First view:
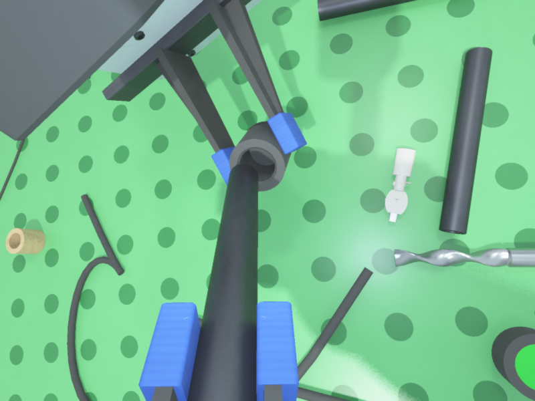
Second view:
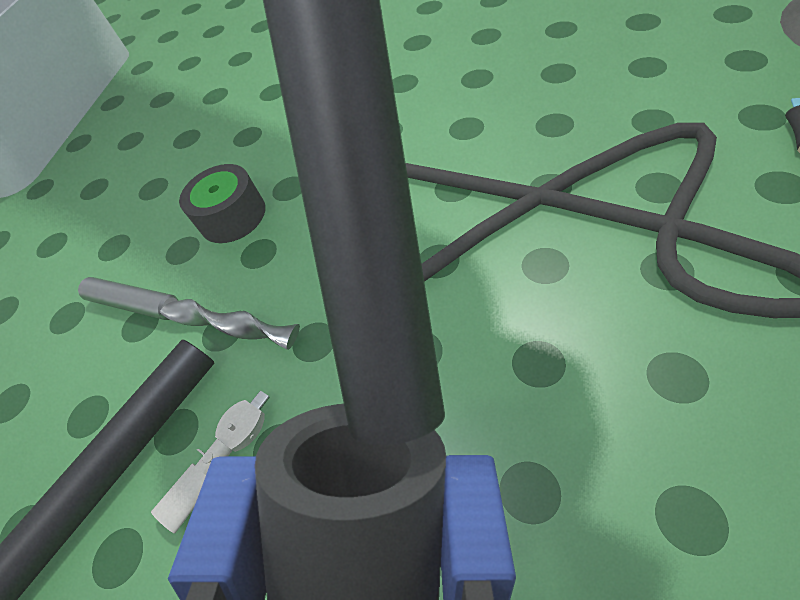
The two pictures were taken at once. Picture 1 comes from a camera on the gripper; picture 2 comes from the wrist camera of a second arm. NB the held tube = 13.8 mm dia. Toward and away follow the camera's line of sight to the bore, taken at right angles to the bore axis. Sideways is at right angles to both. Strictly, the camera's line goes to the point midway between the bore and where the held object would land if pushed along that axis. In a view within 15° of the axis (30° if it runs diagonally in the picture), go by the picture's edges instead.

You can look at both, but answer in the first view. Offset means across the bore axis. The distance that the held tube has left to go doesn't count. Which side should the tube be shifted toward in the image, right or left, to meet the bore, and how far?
Right, 2.9 mm
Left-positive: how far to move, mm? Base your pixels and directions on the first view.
-2.9 mm
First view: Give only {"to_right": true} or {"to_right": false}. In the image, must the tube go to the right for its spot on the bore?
{"to_right": true}
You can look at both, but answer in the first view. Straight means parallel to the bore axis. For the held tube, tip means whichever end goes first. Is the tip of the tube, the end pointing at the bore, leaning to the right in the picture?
No
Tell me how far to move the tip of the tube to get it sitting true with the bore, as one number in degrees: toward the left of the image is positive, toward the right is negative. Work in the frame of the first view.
-11°
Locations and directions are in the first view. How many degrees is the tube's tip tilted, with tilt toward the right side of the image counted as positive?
-11°
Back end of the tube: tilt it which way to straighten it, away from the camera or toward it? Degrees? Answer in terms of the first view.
Away from the camera, 6°
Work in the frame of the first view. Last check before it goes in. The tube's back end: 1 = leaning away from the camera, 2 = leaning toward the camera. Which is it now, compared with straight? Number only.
2
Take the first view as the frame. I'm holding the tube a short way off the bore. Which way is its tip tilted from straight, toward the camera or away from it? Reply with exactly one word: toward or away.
away
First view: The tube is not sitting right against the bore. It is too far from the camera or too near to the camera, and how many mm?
Too far from the camera, by 5.7 mm.
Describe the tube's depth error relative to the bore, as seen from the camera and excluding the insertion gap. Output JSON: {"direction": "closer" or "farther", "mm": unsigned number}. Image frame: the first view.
{"direction": "farther", "mm": 5.7}
